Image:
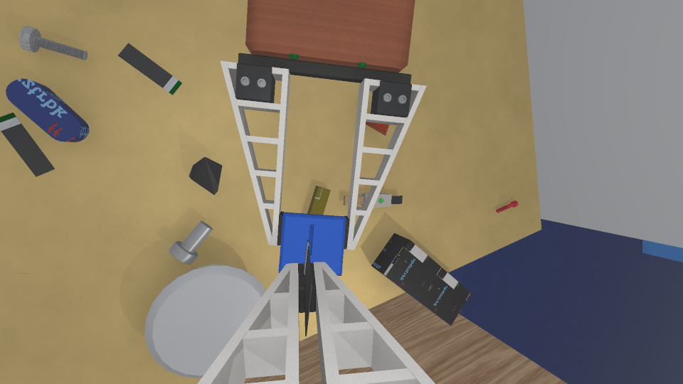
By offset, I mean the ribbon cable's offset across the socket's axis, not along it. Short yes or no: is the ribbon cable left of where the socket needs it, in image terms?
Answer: Yes

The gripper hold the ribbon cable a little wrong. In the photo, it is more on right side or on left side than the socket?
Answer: Left side

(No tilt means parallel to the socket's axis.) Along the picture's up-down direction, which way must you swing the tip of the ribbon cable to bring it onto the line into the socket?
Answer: Downward

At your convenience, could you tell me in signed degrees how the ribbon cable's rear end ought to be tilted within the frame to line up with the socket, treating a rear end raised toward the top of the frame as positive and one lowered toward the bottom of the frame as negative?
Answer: +6.7°

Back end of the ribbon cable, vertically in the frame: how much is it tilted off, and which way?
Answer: 6.7°, down

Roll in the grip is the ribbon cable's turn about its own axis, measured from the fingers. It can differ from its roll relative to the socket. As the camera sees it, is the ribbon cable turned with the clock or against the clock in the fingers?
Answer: with

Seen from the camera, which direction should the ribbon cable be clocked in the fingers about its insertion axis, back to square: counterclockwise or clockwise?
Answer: counterclockwise

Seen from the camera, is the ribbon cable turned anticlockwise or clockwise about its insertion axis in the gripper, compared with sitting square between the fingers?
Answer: Clockwise

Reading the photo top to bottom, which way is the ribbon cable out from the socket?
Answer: Toward the bottom
